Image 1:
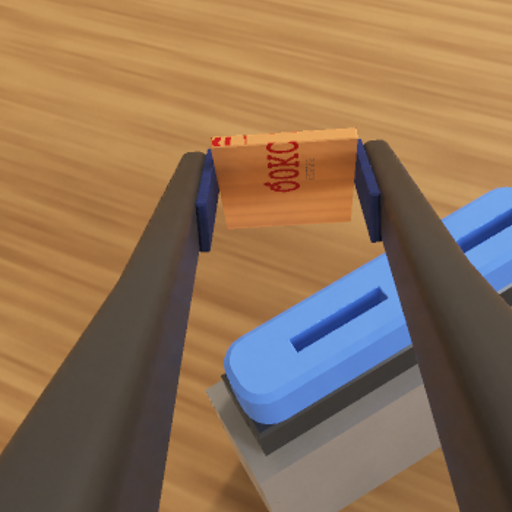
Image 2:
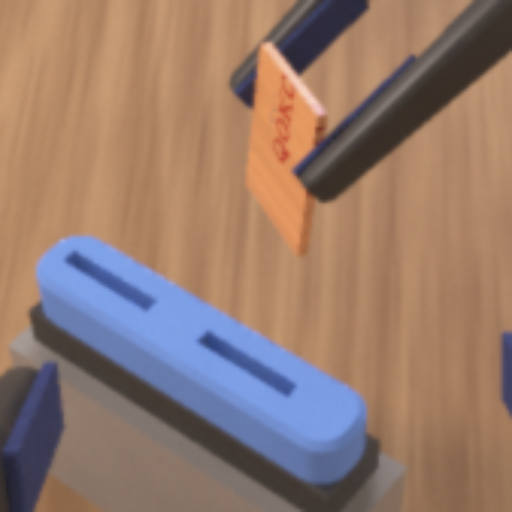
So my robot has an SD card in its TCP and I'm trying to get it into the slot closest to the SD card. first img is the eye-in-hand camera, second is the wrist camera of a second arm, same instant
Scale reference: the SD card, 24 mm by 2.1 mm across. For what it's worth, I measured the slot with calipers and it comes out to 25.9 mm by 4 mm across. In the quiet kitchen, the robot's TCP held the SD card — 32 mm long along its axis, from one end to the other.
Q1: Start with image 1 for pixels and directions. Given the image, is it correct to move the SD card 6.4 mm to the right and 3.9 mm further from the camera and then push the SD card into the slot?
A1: No. Tilt the SD card's top 4.3° to the left and 9.5° further from the camera, pivoting on its leading end. Twist it 28.4° anticlockwise, as seen from its top. Then make that move, and slide it straight in.
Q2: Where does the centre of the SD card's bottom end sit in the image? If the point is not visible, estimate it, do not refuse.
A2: [288, 220]
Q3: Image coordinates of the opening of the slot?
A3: [338, 318]
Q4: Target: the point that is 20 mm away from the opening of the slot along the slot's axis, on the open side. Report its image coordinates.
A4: [331, 277]
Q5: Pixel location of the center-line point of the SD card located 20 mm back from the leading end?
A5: [285, 172]
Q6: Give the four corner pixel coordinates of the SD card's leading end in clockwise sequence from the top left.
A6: [227, 219], [349, 212], [350, 222], [227, 229]
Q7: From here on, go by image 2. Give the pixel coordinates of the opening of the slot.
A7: [247, 362]
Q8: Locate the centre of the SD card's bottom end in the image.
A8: [275, 218]
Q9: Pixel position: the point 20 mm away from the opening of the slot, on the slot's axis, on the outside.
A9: [245, 305]
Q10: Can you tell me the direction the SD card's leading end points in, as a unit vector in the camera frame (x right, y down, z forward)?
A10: [-0.06, 0.68, 0.73]
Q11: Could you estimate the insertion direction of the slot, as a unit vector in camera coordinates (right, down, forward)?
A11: [0.05, 0.57, 0.82]
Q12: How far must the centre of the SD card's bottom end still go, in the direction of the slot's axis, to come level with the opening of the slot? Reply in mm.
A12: 50.6 mm
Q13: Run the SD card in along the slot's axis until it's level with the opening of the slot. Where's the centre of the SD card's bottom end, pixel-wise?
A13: [276, 375]
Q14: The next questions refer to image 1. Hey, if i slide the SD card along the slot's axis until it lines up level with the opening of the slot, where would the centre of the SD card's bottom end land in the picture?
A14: [315, 337]
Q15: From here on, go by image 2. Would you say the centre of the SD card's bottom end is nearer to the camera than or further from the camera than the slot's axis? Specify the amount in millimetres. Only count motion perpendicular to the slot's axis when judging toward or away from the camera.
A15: Nearer, 3.7 mm
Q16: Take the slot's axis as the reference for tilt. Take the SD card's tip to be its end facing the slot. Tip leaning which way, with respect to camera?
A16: Toward the camera.
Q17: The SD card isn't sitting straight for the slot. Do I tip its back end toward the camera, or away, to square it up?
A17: Toward
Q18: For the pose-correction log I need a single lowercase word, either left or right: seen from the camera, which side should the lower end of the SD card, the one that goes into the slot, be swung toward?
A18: right
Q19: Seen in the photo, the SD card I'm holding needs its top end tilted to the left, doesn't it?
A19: Yes
